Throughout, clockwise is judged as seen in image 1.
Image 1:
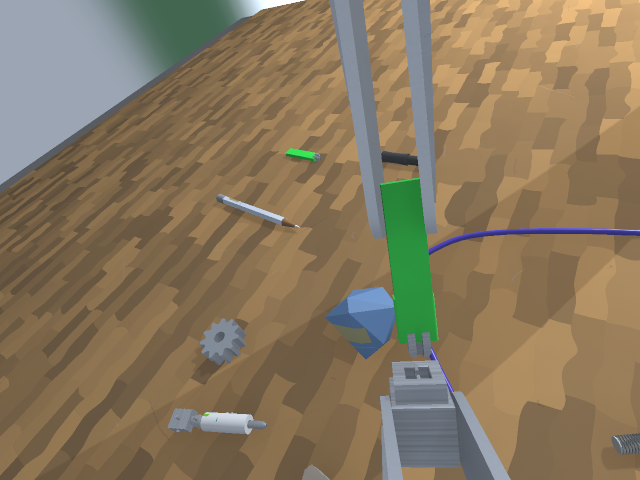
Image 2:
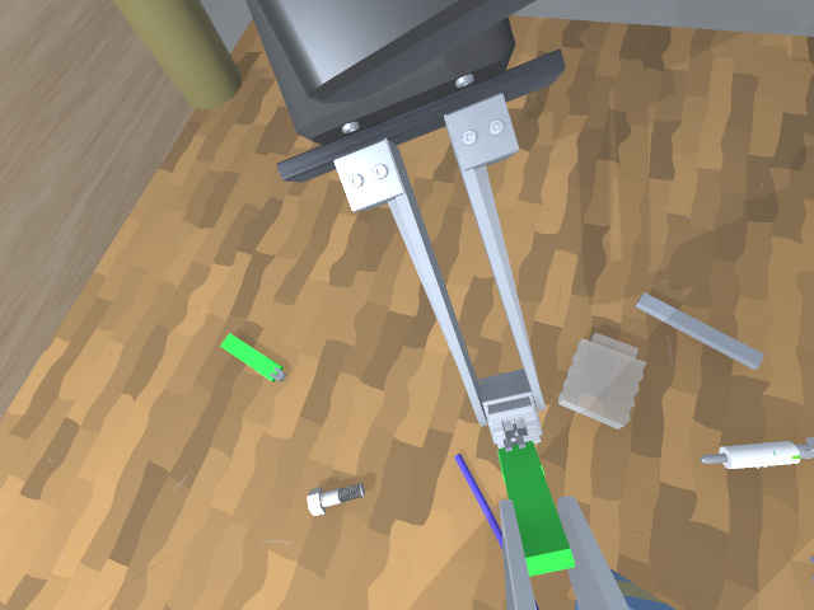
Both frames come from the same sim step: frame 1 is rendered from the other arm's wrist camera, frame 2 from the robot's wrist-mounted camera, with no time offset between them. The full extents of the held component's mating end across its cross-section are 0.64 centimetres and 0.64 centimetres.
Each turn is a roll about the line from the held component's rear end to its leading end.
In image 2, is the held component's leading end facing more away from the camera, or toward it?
away
